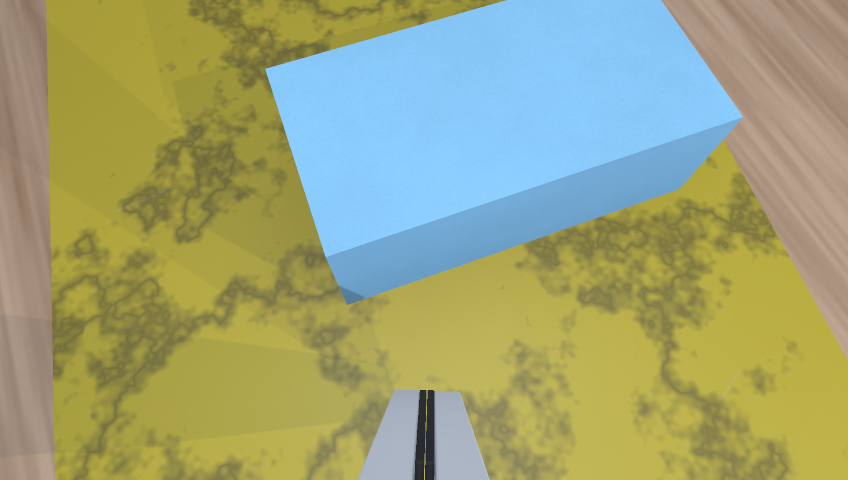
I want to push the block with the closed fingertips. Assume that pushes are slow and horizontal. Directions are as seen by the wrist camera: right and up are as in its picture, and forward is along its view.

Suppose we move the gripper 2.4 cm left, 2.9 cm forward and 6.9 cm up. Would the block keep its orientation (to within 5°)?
No.

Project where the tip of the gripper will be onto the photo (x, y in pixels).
(348, 159)

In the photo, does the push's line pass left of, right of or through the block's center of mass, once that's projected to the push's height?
Left of it

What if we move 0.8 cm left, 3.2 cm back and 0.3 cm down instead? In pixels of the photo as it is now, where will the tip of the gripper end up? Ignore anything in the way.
(386, 475)
